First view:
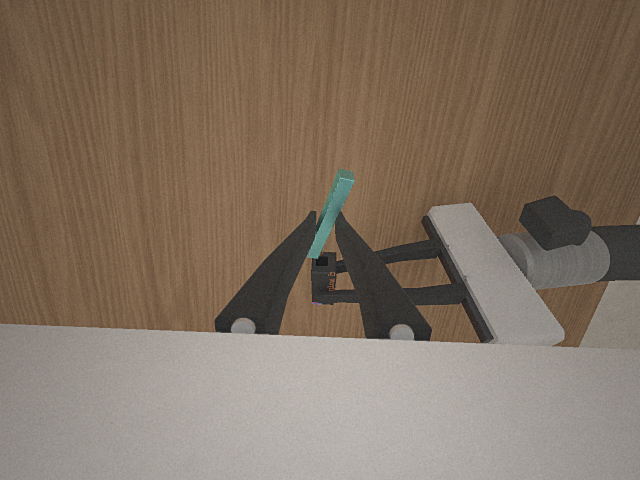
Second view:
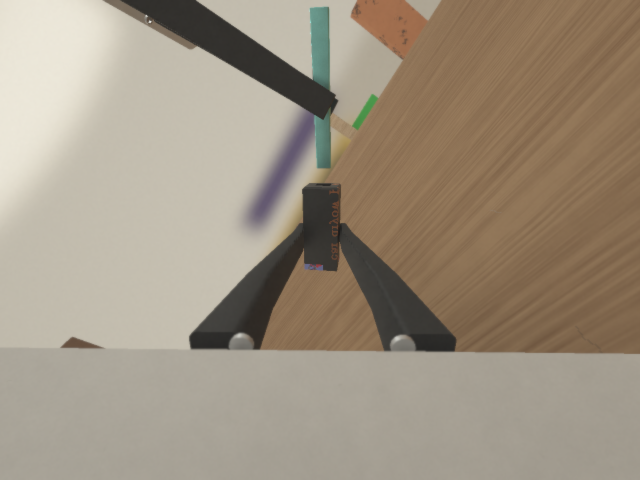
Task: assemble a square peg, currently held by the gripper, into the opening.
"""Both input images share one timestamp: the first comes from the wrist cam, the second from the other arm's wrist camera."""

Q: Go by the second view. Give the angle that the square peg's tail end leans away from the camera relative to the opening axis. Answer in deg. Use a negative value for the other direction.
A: -16
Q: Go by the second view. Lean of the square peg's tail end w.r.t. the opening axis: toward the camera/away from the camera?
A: toward
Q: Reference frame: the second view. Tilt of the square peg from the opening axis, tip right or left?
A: right
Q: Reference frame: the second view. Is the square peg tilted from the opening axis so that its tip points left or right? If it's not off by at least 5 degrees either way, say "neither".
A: neither
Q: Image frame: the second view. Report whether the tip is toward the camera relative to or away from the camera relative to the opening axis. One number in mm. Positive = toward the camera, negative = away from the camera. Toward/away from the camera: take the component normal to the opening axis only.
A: -7.7
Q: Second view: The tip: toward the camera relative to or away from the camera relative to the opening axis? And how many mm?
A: away, 7.7 mm
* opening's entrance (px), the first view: (321, 261)
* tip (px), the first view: (312, 253)
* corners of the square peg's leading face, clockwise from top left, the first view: (306, 248), (317, 249), (318, 259), (306, 257)
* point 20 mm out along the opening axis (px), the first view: (322, 245)
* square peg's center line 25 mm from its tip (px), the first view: (321, 233)
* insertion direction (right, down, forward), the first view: [-0.01, 0.64, 0.76]
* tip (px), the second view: (324, 166)
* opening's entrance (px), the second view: (323, 184)
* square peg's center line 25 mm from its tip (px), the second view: (322, 124)
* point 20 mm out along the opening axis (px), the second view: (323, 151)
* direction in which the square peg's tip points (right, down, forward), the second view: [0.04, 0.81, 0.58]
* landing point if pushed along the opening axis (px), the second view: (324, 183)
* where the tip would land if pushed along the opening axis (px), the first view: (312, 261)
